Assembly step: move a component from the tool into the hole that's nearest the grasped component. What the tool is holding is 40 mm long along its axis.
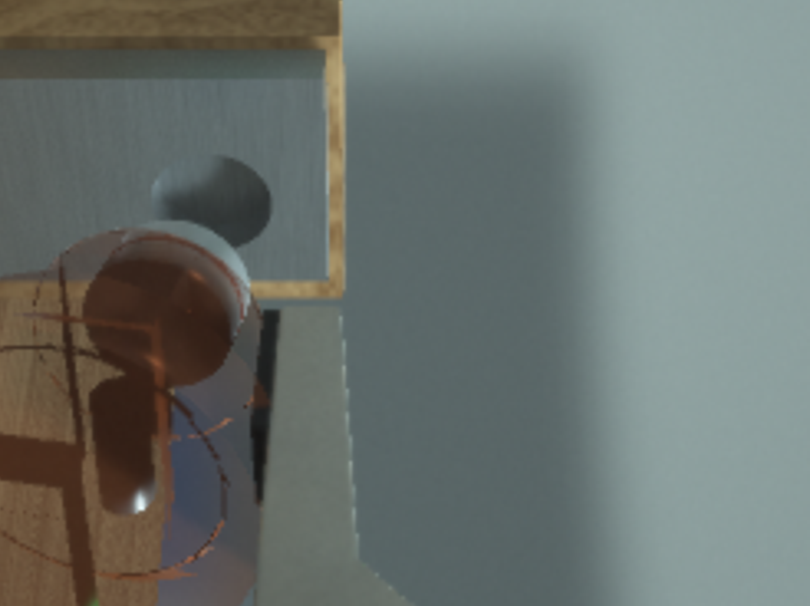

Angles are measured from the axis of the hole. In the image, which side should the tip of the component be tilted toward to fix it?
Left
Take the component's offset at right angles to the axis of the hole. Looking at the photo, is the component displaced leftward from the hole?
Yes
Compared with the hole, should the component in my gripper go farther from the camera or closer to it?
It should go farther from the camera.
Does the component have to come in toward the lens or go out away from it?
out
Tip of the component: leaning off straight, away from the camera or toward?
Away
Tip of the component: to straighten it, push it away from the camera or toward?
Toward
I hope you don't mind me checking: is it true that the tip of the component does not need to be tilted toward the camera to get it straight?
No
